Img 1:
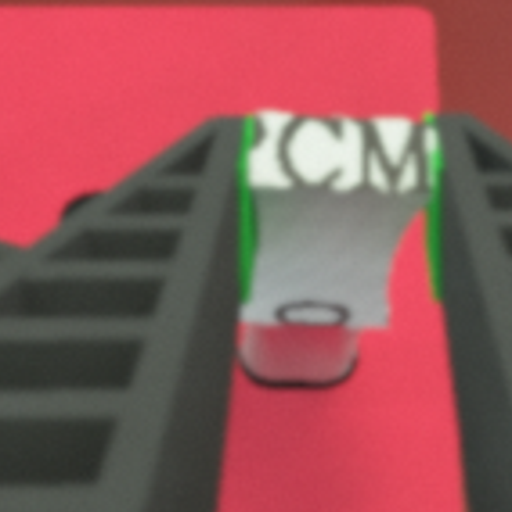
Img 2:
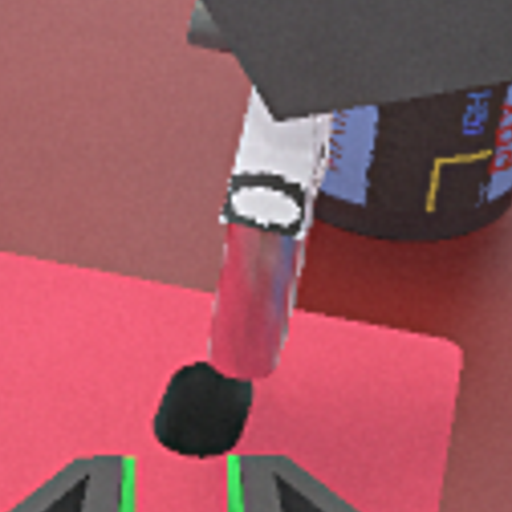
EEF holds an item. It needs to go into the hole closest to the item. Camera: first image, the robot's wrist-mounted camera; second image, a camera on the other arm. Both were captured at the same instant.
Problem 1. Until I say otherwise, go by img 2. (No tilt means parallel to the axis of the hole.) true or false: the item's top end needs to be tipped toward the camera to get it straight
true
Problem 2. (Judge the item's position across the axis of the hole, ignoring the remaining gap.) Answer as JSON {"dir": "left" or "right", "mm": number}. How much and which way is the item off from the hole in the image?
{"dir": "right", "mm": 4}
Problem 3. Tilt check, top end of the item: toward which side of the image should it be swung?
Left
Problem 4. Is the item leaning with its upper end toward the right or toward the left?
Its upper end is leaning toward the right.
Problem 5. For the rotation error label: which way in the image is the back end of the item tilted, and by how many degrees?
Right, 4°
